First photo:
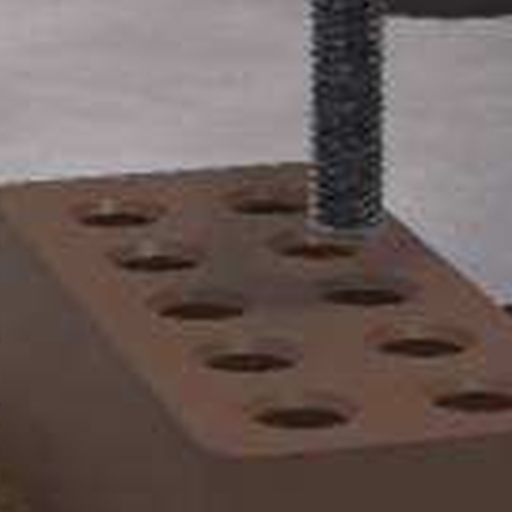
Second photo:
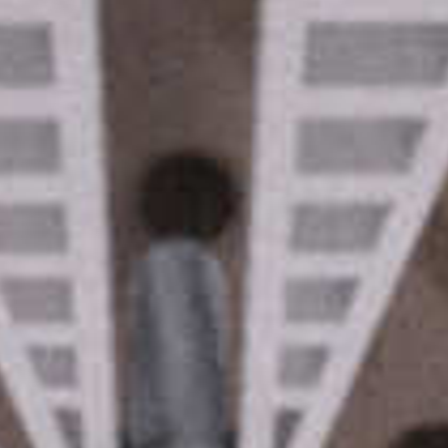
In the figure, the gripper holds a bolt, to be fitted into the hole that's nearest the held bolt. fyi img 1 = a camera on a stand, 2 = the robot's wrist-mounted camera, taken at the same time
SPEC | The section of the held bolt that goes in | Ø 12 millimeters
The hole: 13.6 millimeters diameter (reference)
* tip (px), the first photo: (346, 225)
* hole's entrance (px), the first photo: (367, 289)
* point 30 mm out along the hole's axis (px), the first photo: (369, 104)
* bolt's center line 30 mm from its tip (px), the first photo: (347, 37)
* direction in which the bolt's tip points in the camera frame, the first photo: [-0.01, 0.95, 0.30]
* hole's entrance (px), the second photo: (187, 206)
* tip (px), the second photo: (177, 282)
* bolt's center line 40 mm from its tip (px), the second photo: (177, 436)
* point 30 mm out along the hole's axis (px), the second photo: (188, 304)
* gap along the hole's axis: 12 mm
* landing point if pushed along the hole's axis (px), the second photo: (177, 245)
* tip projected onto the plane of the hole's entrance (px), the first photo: (345, 297)

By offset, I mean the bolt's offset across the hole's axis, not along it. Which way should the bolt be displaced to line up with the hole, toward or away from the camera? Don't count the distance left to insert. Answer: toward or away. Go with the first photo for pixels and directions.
away

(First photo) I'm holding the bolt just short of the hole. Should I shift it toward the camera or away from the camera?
I should shift it away from the camera.

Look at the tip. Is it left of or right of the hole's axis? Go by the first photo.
left

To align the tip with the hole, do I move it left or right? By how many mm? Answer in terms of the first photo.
right, 3 mm

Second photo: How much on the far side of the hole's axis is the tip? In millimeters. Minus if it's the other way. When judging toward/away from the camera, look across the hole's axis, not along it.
+5

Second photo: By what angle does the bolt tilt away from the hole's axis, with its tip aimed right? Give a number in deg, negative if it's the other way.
0.0

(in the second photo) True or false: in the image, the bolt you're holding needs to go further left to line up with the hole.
False

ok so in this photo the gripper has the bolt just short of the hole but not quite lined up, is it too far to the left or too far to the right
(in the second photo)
too far to the left
